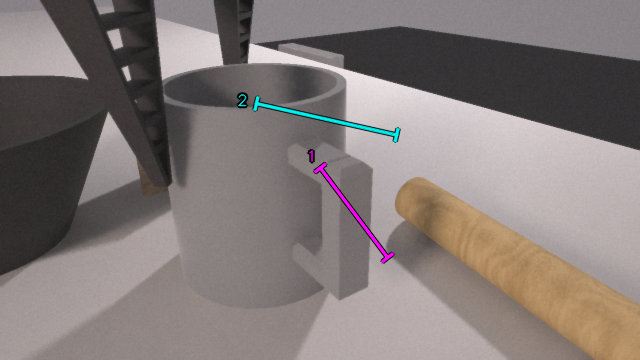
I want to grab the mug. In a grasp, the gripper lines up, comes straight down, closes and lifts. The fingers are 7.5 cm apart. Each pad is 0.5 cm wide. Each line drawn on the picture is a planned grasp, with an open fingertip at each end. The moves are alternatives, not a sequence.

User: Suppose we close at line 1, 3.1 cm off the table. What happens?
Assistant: A finger hits the mug on the way in.

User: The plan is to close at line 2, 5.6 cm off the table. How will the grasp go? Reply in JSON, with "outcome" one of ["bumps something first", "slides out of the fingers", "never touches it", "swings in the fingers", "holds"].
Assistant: {"outcome": "slides out of the fingers"}
